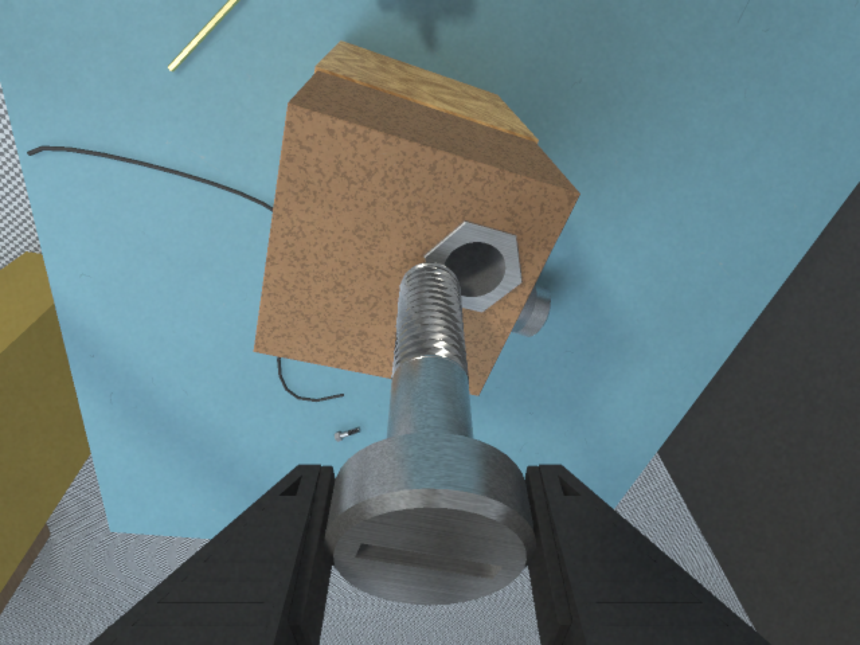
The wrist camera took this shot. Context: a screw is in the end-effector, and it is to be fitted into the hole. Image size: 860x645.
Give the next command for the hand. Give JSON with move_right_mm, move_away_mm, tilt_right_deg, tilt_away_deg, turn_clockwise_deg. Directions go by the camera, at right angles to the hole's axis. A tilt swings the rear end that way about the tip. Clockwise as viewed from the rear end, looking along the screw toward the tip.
{"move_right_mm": 15.4, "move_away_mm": -0.7, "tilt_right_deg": 3, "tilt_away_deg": -1, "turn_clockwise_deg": 0}

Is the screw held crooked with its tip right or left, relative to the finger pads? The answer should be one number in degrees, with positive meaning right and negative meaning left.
0.0
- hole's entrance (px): (474, 270)
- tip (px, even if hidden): (429, 287)
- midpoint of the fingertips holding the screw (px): (429, 487)
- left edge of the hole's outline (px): (443, 276)
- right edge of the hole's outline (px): (505, 264)
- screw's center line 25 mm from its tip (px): (429, 334)
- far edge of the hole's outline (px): (478, 296)
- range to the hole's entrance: 16.1 cm
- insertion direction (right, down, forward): [-0.06, -0.58, 0.82]
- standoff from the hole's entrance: 3.9 mm
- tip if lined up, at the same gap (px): (476, 276)
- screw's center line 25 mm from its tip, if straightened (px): (434, 332)
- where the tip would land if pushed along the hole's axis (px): (429, 281)
